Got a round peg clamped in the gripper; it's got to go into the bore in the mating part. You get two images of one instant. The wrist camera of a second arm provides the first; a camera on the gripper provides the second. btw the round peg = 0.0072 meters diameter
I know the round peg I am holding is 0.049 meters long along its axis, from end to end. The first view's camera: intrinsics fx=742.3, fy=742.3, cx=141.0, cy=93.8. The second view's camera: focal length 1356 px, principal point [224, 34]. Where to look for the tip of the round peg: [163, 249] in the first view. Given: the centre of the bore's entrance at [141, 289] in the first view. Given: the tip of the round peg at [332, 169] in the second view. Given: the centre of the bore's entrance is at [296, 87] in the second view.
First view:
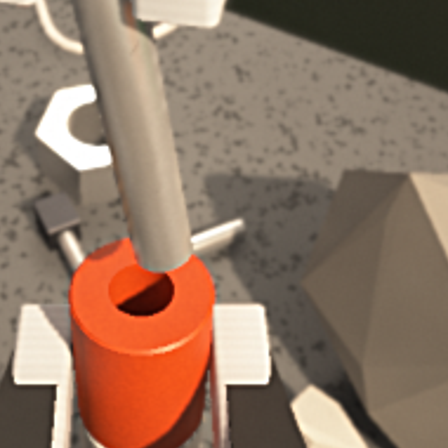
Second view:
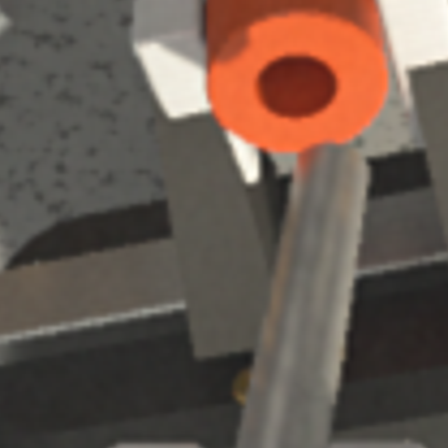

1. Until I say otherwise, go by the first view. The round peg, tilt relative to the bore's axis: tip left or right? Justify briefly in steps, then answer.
Tip at [163, 249]
30 mm back along its center line: [115, 30]
If it were straight, that would be at [168, 34]
The difference has a component of 53.1 px left
At about 10.38 px/mm, that's 53.1 / 10.38 = 5.1 mm
Its back end leans asin(5.1 / 30) = 10° that way, so its tip points right
=> right
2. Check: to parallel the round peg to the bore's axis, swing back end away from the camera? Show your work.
If it were straight, the round peg would be seen about 42° from end-on
It's seen about 45° from end-on
Its back end leans 45 - 42 = 3° away from the camera, so its tip points toward the camera
=> no
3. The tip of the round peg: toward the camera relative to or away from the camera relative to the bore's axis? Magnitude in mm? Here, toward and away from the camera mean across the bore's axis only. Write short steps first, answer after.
The first view: tip at [163, 249], bore at [141, 289]
The second view: tip at [332, 169], bore at [296, 87]
Let g be the gap along the axis, d the offset away from the first view's camera, and s the offset to the right in the first view
s ≈ 2.7 mm
In the first view it looks 4.6 mm out along the axis: 0.63 g + 0.78 d - 0.02 s = 4.6
In the second view it looks 8.2 mm out along the axis: 0.64 g - 0.76 d - 0.13 s = 8.2
Solving: g = 10.4 mm, d = -2.5 mm
=> toward, 2.5 mm
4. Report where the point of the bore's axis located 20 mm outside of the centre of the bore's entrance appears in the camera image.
[141, 175]
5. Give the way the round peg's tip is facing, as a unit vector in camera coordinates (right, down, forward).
[0.17, 0.82, 0.54]
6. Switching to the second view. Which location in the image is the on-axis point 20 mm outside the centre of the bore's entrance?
[304, 226]
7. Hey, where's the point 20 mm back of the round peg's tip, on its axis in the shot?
[304, 325]
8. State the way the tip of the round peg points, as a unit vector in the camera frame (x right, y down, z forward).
[0.18, -0.59, 0.78]
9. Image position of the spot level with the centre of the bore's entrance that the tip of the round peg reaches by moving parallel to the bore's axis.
[326, 100]
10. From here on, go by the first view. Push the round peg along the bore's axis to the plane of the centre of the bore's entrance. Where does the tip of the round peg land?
[161, 305]
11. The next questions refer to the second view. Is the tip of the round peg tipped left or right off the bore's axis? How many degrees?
right, 10°
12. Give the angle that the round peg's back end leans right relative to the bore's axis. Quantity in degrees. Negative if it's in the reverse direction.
-10
